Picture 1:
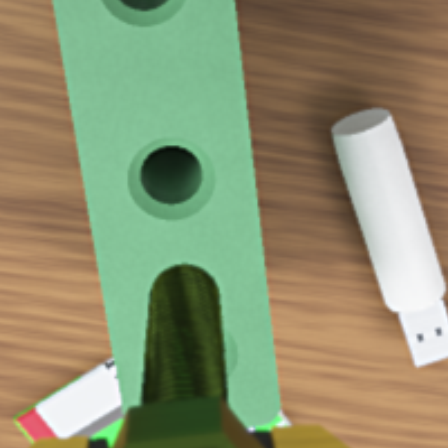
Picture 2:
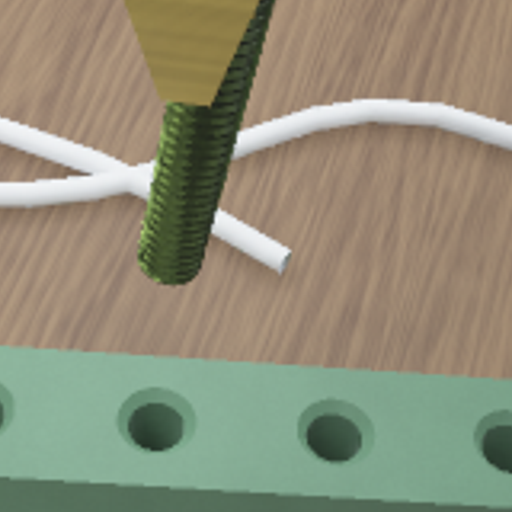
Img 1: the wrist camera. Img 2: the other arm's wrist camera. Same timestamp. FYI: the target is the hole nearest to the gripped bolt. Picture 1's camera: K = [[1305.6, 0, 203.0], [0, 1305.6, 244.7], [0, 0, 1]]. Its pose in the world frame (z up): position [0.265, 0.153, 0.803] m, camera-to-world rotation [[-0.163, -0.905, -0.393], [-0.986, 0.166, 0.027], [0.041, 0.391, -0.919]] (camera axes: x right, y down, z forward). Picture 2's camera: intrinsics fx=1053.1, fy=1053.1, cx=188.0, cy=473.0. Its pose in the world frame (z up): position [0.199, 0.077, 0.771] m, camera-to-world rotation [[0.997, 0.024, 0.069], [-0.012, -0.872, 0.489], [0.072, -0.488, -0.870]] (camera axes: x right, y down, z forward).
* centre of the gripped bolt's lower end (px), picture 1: x=184, y=296
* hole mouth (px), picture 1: x=171, y=179
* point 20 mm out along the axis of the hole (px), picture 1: x=174, y=236
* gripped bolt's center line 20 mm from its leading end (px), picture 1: x=184, y=366
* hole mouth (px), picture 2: x=156, y=420
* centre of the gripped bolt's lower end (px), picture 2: x=169, y=261
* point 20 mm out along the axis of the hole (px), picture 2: x=163, y=341
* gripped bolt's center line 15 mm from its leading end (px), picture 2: x=191, y=169
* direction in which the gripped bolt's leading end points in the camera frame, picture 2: [-0.17, 0.49, 0.85]
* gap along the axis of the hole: 36.9 mm
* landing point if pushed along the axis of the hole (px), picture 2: x=155, y=424
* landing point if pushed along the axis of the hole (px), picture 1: x=177, y=180
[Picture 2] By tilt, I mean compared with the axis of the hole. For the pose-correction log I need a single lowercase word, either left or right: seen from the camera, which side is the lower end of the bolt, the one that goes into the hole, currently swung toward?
left
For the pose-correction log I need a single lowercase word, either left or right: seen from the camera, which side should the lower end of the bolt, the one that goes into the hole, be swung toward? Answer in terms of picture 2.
right
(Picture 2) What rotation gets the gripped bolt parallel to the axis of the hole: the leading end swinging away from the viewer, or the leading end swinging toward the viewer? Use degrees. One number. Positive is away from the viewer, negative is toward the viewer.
1
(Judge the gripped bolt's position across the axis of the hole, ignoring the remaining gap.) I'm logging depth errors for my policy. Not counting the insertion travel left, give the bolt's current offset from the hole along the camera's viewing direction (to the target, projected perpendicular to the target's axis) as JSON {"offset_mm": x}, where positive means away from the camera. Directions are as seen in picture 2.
{"offset_mm": -0.7}
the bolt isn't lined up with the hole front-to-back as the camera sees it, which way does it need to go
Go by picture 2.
back, away from the camera
